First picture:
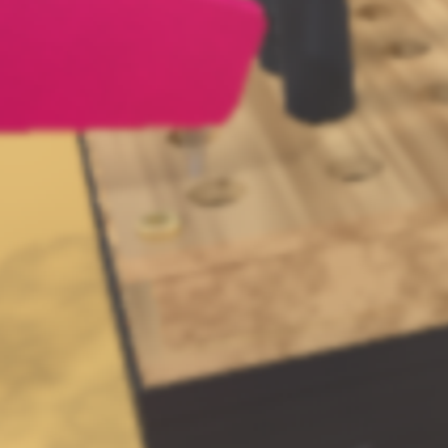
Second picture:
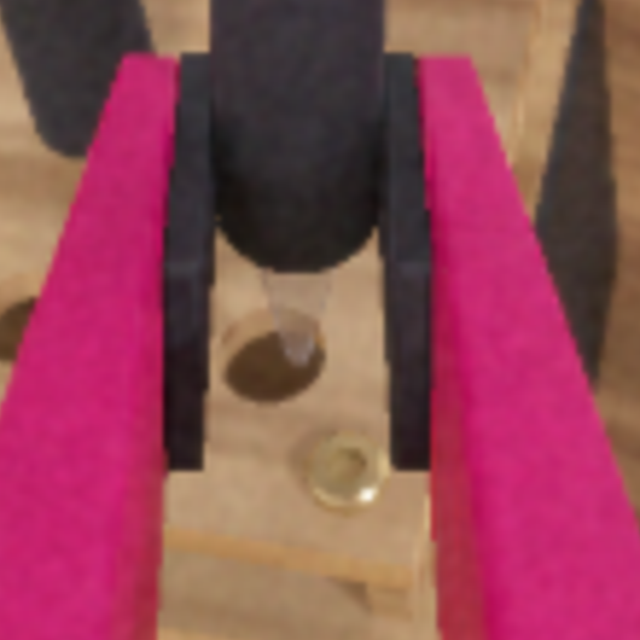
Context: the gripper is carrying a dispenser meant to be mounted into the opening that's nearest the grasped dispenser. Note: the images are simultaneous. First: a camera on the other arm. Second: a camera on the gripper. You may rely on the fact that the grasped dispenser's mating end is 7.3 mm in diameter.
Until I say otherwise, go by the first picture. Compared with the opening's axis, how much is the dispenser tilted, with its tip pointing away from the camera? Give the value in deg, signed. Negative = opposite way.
+6

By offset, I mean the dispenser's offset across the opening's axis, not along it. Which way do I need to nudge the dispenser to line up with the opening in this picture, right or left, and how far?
Right, 2.2 mm

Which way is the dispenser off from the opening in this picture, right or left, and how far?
Left, 2.2 mm

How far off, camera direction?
3.4 mm too close to the camera.

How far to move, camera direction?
3.4 mm away from the camera.
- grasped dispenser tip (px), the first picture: (196, 174)
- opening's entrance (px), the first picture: (216, 192)
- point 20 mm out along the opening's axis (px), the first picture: (196, 48)
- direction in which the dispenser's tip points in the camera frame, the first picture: [-0.06, 0.80, 0.60]
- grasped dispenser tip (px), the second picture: (297, 355)
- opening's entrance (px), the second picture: (271, 354)
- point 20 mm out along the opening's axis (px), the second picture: (231, 186)
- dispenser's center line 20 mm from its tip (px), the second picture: (297, 170)
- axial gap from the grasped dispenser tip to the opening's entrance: 4.7 mm
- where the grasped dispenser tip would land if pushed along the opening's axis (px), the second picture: (305, 392)
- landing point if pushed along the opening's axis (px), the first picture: (201, 206)
